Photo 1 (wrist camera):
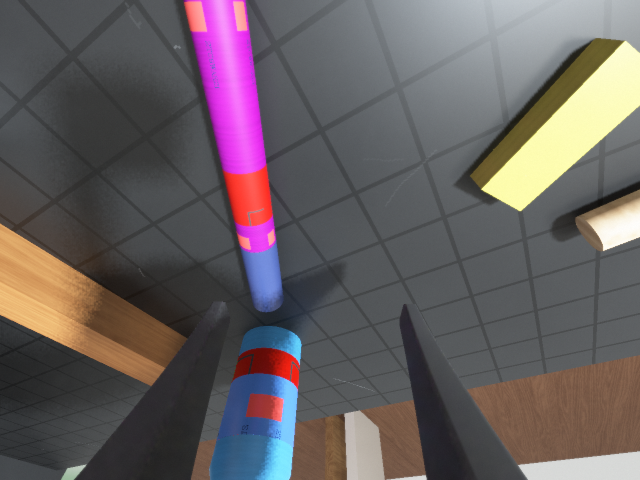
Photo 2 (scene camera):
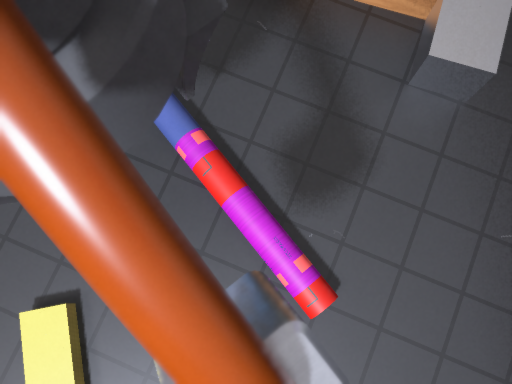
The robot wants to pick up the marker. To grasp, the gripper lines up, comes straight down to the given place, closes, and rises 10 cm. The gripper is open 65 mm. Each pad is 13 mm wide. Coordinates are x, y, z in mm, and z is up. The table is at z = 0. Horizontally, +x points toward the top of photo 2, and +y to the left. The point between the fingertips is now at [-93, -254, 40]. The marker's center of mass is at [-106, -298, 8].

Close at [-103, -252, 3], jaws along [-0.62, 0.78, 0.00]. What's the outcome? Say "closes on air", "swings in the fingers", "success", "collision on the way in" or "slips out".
collision on the way in
